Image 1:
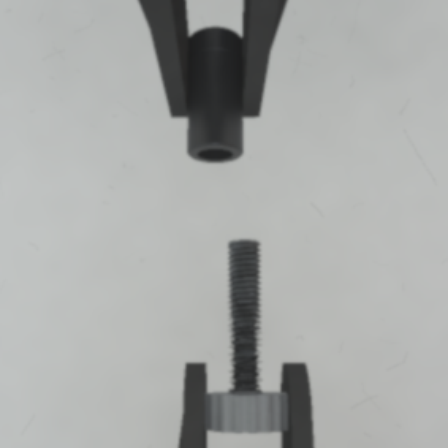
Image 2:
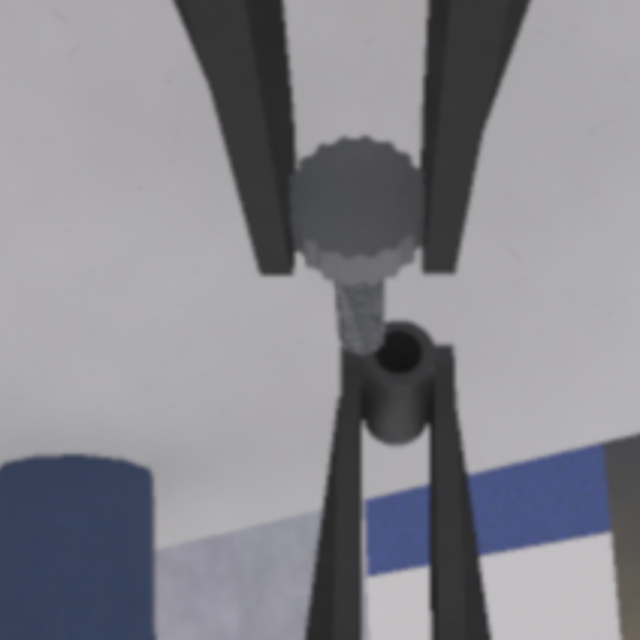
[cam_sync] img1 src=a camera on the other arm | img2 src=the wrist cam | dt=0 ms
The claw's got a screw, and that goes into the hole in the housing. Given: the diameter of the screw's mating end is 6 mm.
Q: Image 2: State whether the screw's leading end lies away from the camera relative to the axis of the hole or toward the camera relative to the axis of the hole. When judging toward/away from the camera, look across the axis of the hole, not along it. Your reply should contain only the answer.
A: toward

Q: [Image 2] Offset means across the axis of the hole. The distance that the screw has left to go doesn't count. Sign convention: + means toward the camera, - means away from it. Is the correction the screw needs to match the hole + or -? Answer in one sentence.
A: The correction is -.

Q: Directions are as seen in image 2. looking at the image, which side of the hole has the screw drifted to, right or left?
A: left
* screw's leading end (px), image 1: (244, 242)
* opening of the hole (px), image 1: (215, 154)
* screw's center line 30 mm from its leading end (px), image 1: (245, 420)
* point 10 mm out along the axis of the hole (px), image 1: (215, 205)
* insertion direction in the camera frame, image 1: [0.00, -0.98, 0.21]
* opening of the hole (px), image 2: (398, 352)
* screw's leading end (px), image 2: (361, 334)
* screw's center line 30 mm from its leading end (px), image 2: (357, 202)
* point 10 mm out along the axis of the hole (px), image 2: (400, 320)
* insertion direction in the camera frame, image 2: [0.01, 0.30, 0.95]
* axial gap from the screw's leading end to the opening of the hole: 18.2 mm
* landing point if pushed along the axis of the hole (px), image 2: (362, 391)
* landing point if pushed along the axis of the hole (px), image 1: (243, 143)
